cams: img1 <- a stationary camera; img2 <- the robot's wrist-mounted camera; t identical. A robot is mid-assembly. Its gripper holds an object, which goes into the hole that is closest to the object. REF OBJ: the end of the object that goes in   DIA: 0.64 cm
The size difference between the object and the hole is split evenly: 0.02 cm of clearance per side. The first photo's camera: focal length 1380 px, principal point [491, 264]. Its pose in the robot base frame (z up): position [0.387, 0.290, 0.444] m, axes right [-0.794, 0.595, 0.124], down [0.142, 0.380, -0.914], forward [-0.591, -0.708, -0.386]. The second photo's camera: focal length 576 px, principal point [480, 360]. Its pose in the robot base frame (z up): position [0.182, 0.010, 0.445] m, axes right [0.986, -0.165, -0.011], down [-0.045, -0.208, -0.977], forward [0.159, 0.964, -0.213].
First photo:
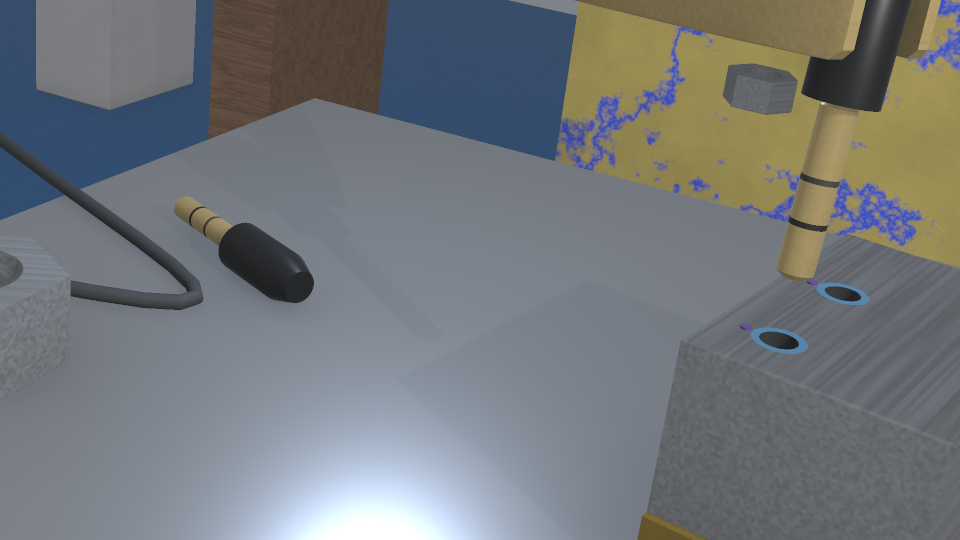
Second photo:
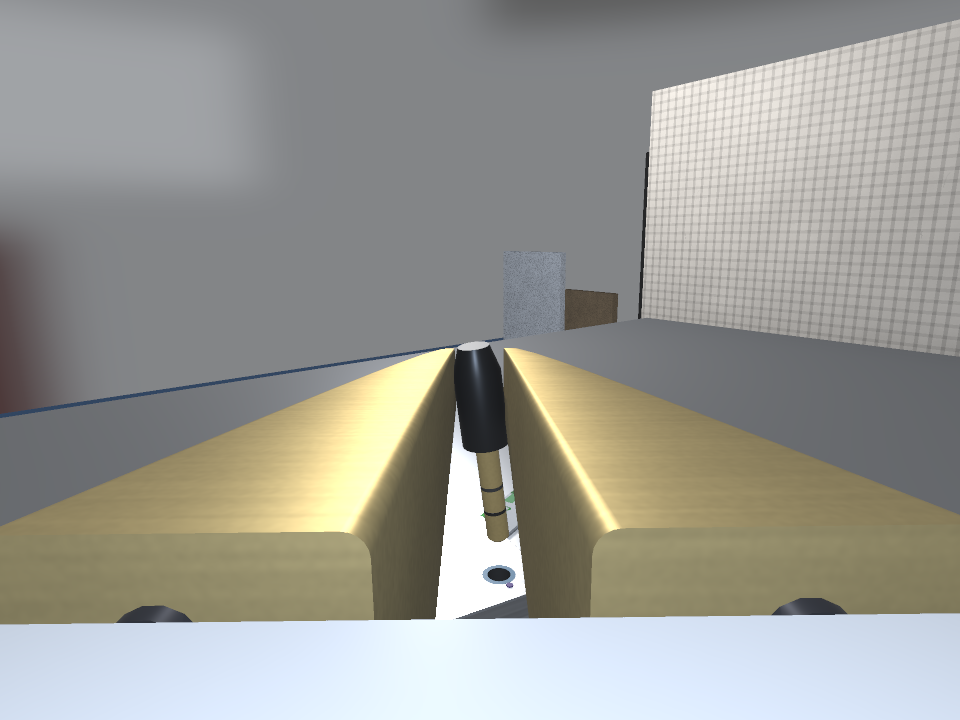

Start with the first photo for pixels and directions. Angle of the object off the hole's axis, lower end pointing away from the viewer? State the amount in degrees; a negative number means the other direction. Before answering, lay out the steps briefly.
Lower end at [793, 276]
30 mm back along its center line: [840, 101]
If it were straight, that would be at [833, 104]
The difference has a component of 5.7 px away from the viewer
At about 1.52 px/mm, that's 5.7 / 1.52 = 3.8 mm
Its rear end leans asin(3.8 / 30) = 7° that way, so its lower end points toward the viewer
Answer: -7

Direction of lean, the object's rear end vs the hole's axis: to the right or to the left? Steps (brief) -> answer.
Lower end at [793, 276]
30 mm back along its center line: [840, 101]
If it were straight, that would be at [833, 104]
The difference has a component of 6.9 px to the right
At about 6.43 px/mm, that's 6.9 / 6.43 = 1.1 mm
Its rear end leans asin(1.1 / 30) = 2° that way, so its lower end points to the left
Answer: Right
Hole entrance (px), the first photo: [778, 340]
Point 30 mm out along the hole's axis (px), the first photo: [817, 174]
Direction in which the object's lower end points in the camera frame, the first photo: [-0.19, 0.94, 0.28]
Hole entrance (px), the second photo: [498, 574]
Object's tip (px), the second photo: [498, 537]
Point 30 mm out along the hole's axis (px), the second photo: [498, 478]
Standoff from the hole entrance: 11.8 mm
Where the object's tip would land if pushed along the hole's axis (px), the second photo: [498, 574]
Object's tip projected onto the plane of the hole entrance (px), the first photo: [778, 340]

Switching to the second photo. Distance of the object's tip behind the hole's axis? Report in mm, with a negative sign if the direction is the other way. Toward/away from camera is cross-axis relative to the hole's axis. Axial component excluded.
-0.1

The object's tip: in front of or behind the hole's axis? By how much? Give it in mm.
0.1 mm in front
